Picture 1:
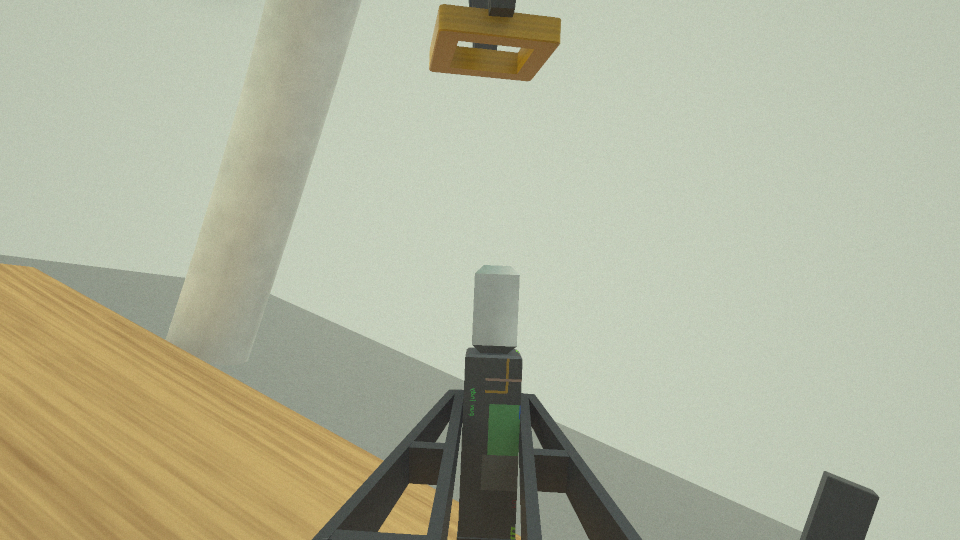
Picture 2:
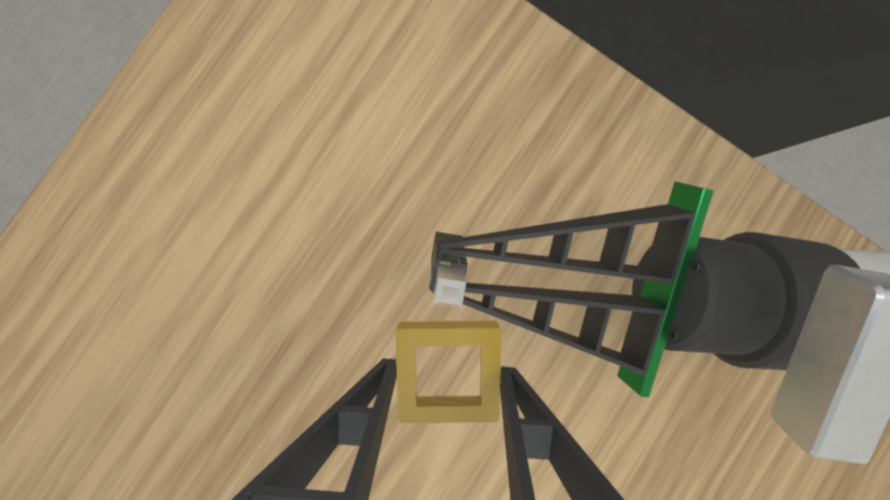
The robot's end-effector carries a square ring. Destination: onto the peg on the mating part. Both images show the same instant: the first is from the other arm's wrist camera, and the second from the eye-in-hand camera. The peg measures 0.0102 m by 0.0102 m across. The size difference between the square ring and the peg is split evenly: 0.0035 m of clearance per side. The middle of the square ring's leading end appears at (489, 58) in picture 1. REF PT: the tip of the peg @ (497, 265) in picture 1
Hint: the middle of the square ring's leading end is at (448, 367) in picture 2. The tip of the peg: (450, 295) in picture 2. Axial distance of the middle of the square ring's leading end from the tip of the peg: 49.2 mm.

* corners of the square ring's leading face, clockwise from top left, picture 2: (397, 320), (499, 319), (497, 411), (399, 412)
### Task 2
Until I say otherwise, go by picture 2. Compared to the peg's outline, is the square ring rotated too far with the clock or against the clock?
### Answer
against
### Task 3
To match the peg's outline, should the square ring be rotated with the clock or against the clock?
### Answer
with
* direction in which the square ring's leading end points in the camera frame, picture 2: [-0.01, -0.25, 0.97]
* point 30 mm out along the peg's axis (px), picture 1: (502, 138)
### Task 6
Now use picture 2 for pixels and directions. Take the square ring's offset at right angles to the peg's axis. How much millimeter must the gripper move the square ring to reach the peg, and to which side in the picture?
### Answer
2 mm to the right
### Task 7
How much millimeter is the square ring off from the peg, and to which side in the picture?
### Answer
2 mm to the left
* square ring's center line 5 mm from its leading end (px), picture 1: (490, 37)
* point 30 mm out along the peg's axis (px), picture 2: (452, 327)
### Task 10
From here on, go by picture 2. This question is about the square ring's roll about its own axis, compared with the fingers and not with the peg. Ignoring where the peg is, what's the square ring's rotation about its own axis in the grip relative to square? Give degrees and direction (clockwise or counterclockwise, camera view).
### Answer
4° counterclockwise
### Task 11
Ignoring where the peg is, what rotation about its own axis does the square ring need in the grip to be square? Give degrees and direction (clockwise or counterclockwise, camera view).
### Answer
4° clockwise
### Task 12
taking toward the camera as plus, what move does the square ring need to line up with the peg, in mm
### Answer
+4 mm
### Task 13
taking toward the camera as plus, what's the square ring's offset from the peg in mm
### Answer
-4 mm
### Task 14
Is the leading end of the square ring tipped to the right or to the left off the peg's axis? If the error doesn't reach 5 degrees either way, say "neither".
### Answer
neither
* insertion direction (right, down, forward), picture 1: [-0.04, 1.00, 0.00]
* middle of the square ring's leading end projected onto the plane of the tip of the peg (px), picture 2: (445, 304)
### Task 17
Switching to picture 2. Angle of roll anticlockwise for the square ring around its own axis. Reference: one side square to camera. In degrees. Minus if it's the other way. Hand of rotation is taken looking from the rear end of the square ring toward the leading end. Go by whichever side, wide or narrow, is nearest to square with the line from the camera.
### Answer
-2
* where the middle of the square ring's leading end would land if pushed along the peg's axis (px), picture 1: (481, 265)
